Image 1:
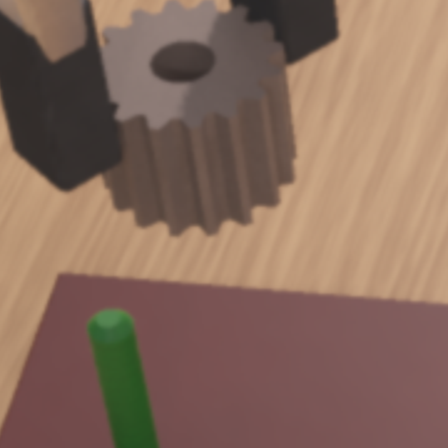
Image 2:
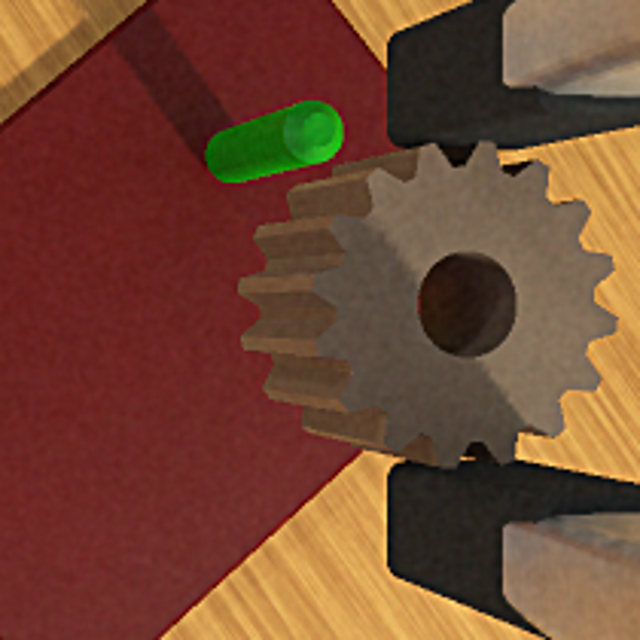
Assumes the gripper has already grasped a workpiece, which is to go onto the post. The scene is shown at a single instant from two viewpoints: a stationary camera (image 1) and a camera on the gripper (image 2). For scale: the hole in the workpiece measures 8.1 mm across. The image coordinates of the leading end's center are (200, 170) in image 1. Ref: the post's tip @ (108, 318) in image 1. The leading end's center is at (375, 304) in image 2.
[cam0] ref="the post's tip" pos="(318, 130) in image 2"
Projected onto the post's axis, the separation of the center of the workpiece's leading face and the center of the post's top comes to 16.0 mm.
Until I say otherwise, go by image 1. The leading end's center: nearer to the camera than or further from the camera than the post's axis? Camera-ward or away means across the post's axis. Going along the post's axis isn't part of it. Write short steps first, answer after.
Image 1: leading end at (200, 170), post at (108, 318)
Image 2: leading end at (375, 304), post at (318, 130)
Let g be the gap along the axis, d the offset away from image 1's camera, and s the offset to the right in image 1
s ≈ 15.3 mm
In image 1 it looks 16.1 mm out along the axis: 0.72 g + 0.7 d - 0.02 s = 16.1
In image 2 it looks 15.9 mm across the axis (down is positive): 0.71 d + 0.7 s = 15.9
Solving: g = 15.7 mm, d = 7.3 mm
Answer: further
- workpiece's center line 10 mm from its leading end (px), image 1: (190, 110)
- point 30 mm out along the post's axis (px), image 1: (70, 143)
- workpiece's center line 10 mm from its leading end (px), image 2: (424, 304)
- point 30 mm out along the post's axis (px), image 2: (458, 88)
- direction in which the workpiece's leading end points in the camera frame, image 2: [-0.18, 0.00, 0.98]
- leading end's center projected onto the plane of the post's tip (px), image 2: (309, 304)
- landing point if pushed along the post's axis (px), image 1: (215, 260)
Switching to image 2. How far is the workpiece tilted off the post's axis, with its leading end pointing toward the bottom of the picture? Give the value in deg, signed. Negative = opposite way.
0
